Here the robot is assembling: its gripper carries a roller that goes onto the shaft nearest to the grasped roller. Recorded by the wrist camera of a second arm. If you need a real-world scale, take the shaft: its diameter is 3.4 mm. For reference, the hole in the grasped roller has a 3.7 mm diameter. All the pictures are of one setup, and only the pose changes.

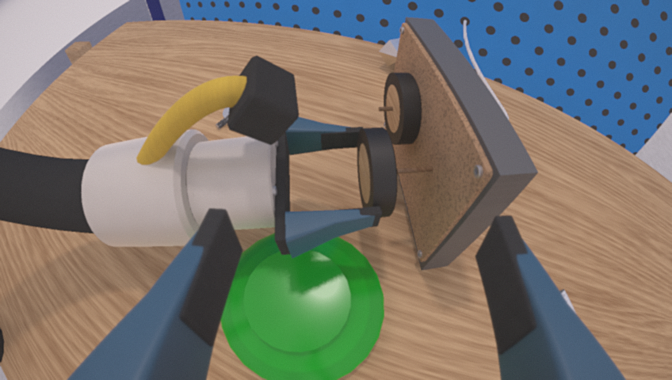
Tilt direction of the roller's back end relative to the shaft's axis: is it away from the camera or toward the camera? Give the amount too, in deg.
0°

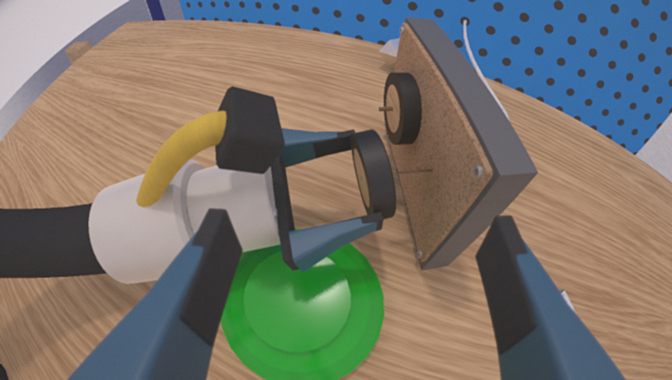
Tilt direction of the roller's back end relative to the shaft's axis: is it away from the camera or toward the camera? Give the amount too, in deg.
away, 2°

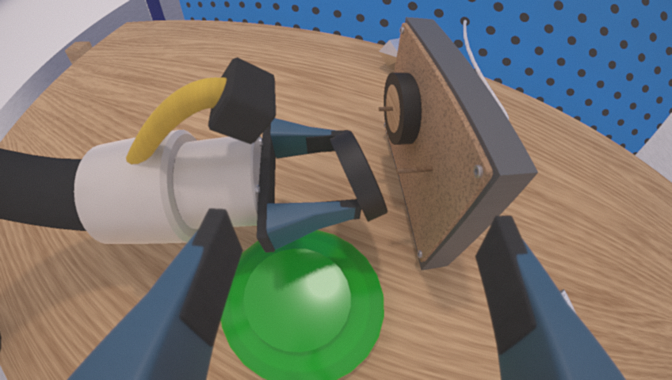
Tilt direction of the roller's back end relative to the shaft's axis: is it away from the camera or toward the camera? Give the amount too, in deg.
away, 7°

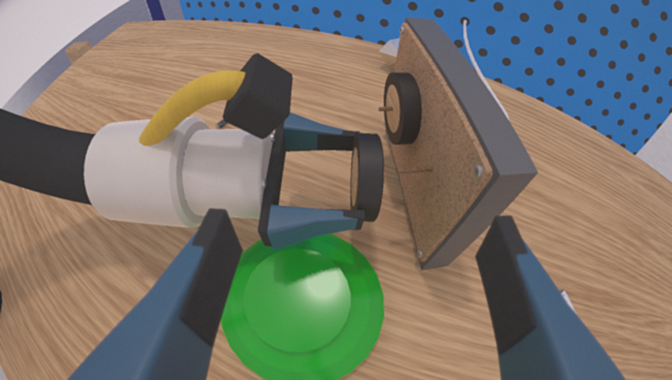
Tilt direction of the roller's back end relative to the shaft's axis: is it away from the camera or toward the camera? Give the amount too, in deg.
away, 2°

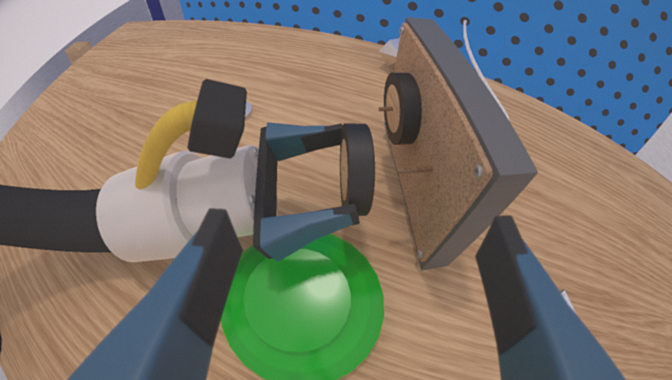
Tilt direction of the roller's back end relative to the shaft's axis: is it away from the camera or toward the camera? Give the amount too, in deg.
toward, 1°

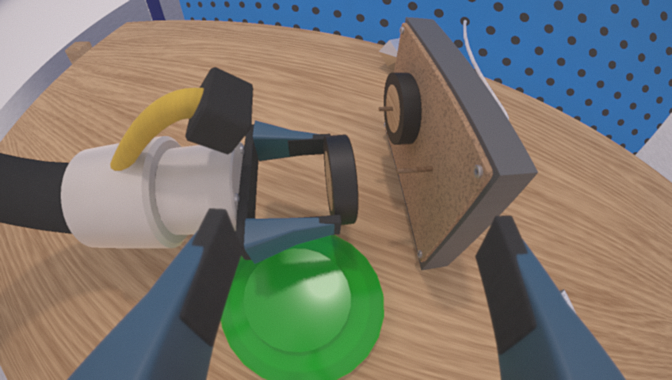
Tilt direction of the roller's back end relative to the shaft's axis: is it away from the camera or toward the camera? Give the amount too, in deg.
toward, 2°

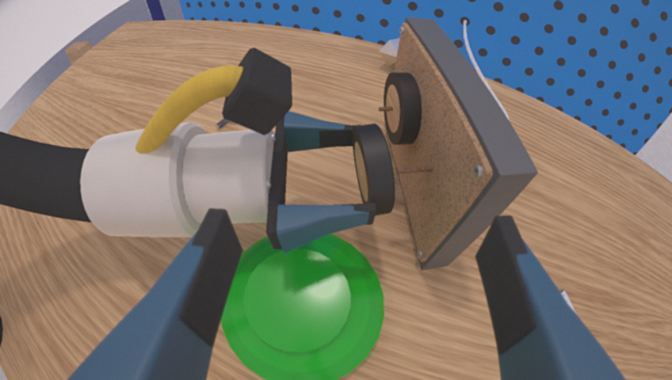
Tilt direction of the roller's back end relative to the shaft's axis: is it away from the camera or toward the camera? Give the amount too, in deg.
away, 1°

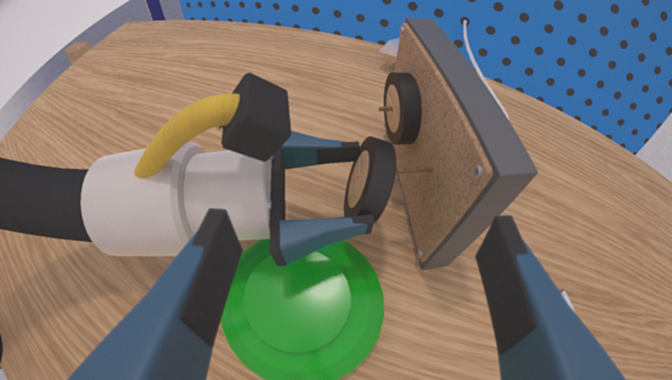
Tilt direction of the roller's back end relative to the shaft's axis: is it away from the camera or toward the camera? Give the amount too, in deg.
toward, 7°
